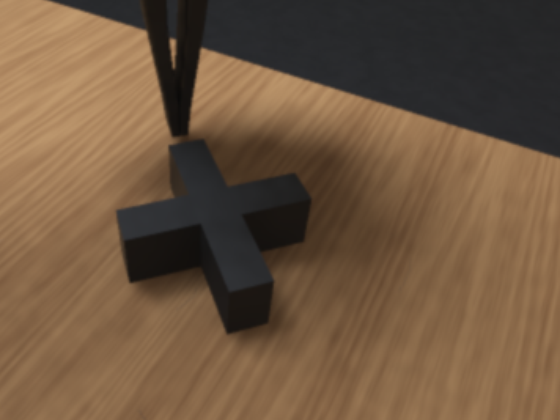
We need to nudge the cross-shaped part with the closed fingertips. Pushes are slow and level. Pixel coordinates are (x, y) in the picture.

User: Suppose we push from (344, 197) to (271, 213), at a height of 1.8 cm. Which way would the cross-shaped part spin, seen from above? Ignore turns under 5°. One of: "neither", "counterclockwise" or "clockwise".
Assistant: neither
